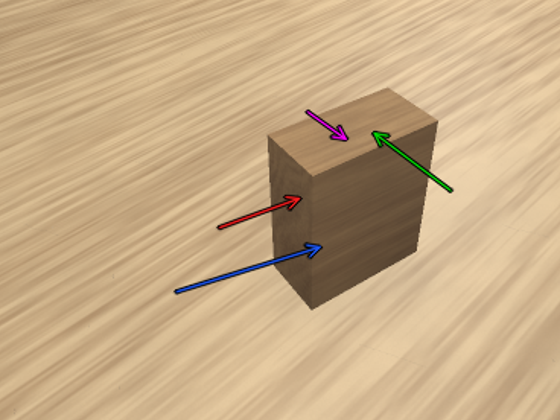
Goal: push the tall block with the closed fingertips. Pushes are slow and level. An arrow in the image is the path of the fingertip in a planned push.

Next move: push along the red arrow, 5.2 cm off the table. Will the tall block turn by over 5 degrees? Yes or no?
No
